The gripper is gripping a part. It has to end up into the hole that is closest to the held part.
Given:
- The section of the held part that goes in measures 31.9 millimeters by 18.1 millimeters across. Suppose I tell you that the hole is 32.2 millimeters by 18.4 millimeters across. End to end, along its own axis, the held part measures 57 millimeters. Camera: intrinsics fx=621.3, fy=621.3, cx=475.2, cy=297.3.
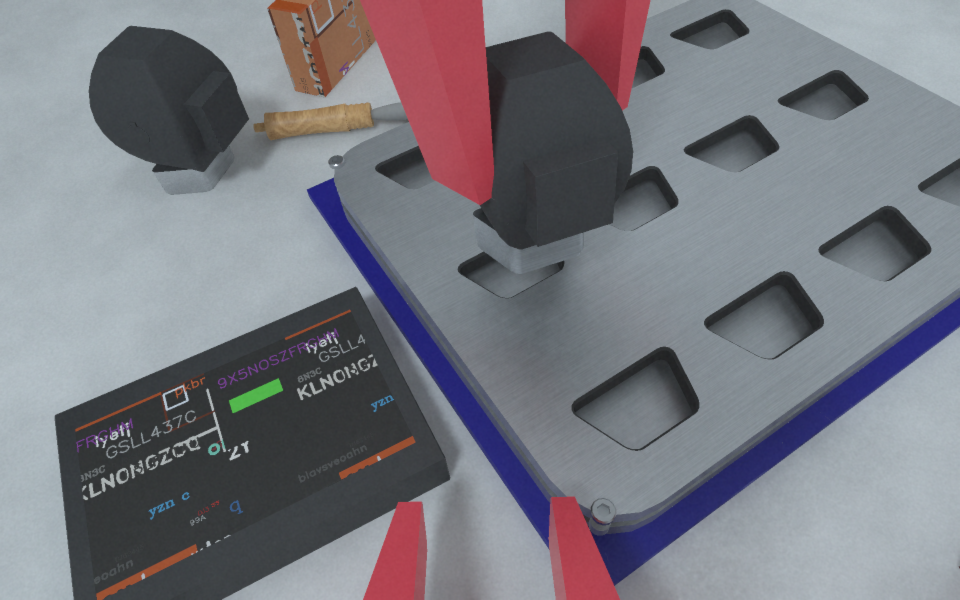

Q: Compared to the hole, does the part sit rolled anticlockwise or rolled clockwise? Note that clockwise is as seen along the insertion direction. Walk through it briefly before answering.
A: Across its tip, its midline runs from [489, 262] to [584, 231]
Matched to the hole, that would run from [494, 268] to [578, 226]
So it's rolled about 12° clockwise
So: clockwise
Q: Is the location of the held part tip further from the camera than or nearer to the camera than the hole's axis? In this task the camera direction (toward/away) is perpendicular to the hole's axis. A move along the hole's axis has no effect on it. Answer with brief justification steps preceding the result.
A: Tip at [537, 246], hole at [517, 262]
Gap along the axis ≈ 10.0 mm
Pushed straight in, it lands at [536, 268]
Its miss has a component of 6.0 px nearer to the camera
Scale that way ≈ 2.54 px/mm
Offset = 6.0 / 2.54 = 2.4 mm
So: nearer
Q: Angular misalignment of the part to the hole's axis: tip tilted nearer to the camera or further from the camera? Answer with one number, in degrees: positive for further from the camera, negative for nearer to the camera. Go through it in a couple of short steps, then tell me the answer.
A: Tip at [537, 246]
50 mm back along its center line: [531, 83]
If it were straight, that would be at [541, 98]
The difference has a component of 17.8 px further from the camera
At about 2.64 px/mm, that's 17.8 / 2.64 = 6.7 mm
Its top leans asin(6.7 / 50) = 8° that way, so its tip points nearer to the camera
So: -8
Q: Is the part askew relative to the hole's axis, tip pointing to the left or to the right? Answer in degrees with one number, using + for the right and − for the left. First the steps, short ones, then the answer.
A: Tip at [537, 246]
50 mm back along its center line: [531, 83]
If it were straight, that would be at [541, 98]
The difference has a component of 9.9 px to the left
At about 4.41 px/mm, that's 9.9 / 4.41 = 2.2 mm
Its top leans asin(2.2 / 50) = 3° that way, so its tip points to the right
So: 3
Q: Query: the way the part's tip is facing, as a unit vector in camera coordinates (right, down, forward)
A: [0.10, 0.70, 0.71]
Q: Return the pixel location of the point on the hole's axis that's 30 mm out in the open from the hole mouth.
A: [517, 190]
